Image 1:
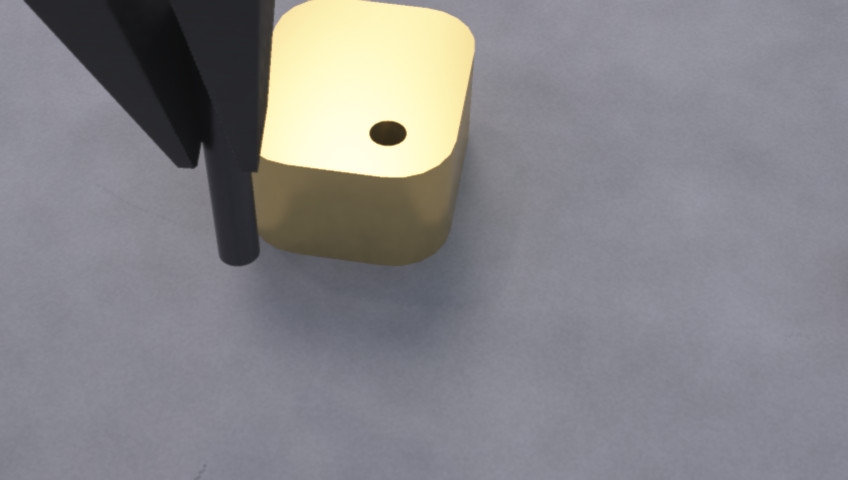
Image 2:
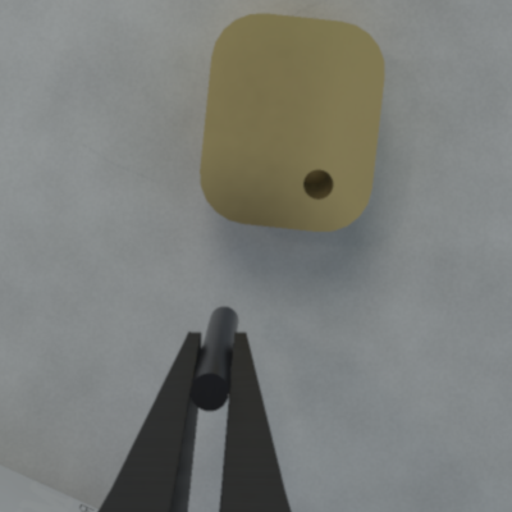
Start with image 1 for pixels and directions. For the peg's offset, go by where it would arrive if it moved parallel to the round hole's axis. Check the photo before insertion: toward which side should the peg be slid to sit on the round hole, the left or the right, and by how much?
The right, 27.3 mm

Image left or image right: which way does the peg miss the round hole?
Image left

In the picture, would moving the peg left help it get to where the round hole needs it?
No

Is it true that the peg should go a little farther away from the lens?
Yes

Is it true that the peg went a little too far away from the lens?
No

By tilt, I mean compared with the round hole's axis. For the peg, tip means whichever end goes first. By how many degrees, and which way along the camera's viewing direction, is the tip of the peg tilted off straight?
4° toward the camera

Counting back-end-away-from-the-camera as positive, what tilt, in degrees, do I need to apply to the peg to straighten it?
-4 degrees
